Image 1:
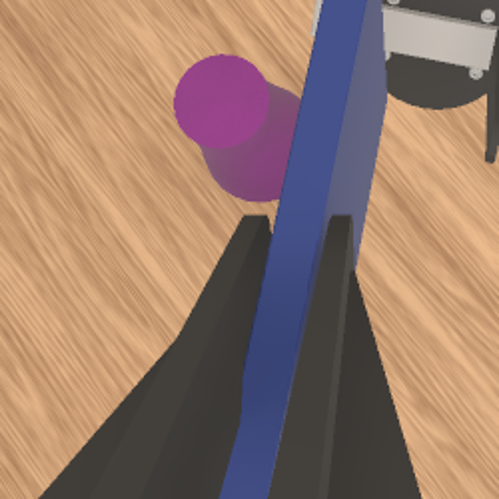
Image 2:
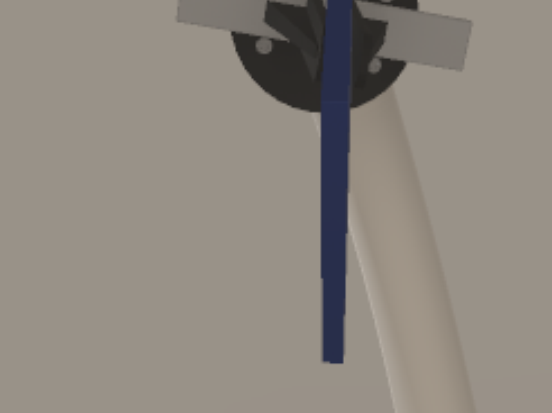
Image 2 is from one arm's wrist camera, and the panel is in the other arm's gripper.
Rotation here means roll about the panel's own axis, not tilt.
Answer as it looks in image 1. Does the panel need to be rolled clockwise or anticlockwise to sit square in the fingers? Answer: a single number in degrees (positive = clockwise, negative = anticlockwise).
-10
